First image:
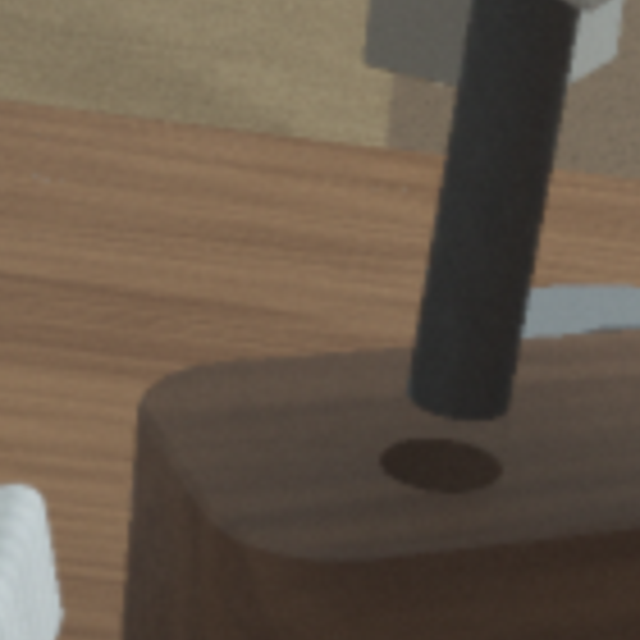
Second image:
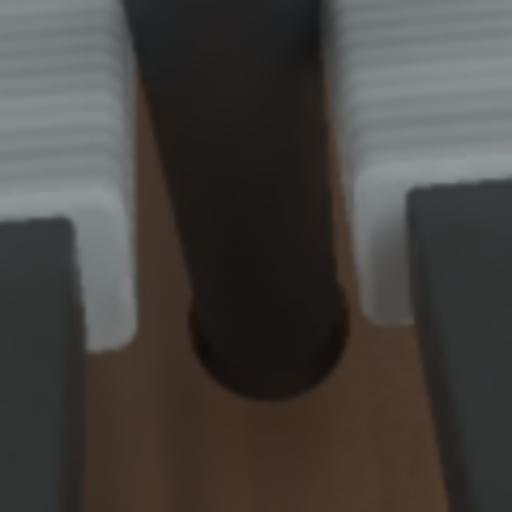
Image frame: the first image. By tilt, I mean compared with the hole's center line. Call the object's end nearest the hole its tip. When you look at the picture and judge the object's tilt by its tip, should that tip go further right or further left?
The tip should go further right.

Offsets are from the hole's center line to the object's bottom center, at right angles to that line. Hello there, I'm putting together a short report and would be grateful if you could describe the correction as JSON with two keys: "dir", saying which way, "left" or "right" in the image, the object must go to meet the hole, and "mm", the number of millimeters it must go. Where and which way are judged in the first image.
{"dir": "left", "mm": 1}

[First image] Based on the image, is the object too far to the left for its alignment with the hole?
No

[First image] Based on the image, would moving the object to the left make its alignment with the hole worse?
No
